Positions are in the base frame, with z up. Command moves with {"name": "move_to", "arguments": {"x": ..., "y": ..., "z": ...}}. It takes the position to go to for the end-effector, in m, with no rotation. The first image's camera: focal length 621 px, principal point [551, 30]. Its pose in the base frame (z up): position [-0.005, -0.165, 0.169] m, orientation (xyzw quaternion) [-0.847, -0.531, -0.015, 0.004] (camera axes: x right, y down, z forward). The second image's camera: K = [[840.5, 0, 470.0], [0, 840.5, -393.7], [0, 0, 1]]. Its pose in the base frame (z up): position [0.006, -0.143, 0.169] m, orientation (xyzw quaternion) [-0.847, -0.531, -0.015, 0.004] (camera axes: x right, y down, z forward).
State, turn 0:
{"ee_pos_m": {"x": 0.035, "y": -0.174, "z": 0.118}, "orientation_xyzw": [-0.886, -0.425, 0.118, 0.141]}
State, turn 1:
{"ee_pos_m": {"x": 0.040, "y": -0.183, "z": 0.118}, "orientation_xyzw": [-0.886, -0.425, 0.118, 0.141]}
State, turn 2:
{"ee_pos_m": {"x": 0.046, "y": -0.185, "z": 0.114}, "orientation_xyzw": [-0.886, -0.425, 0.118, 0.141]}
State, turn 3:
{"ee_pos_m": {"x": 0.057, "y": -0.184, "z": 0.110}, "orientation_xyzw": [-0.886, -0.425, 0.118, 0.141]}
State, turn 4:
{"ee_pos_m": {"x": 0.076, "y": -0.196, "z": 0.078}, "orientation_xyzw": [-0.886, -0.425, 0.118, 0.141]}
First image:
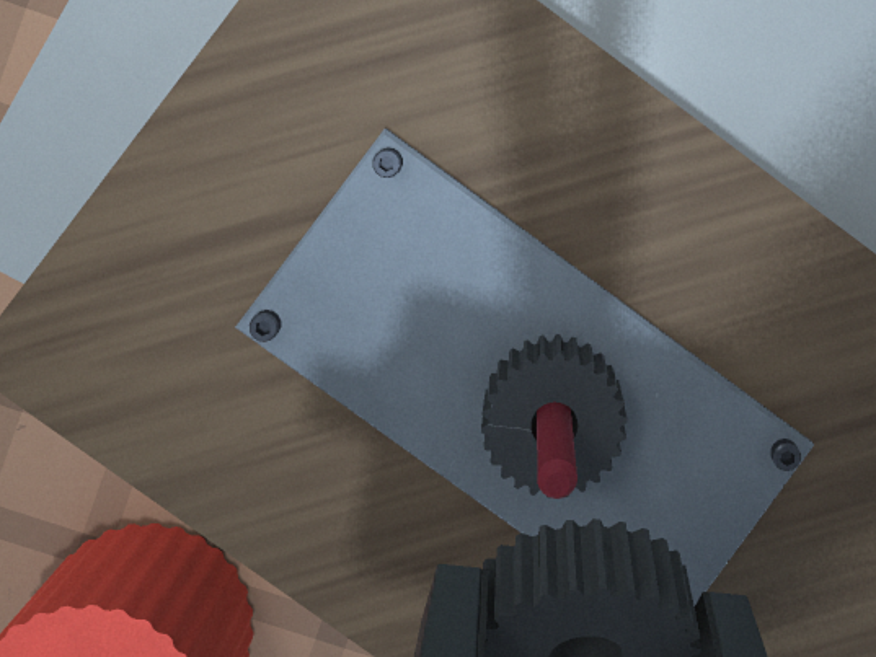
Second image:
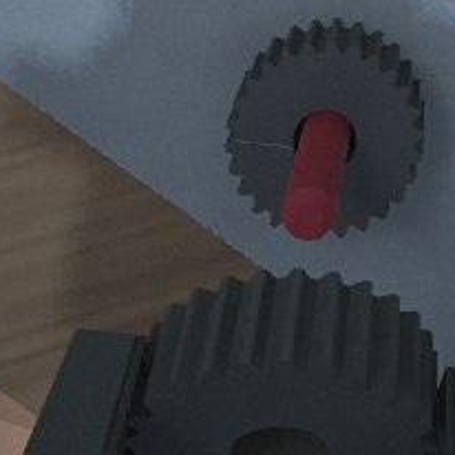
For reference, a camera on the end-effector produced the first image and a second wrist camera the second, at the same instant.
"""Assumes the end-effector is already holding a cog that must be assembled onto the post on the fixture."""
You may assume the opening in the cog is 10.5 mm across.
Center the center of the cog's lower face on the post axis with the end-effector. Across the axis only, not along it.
{"name": "move_to", "arguments": {"x": 0.078, "y": -0.200, "z": 0.078}}
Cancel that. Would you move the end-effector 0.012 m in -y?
{"name": "move_to", "arguments": {"x": 0.076, "y": -0.208, "z": 0.078}}
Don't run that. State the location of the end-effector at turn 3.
{"x": 0.057, "y": -0.184, "z": 0.110}
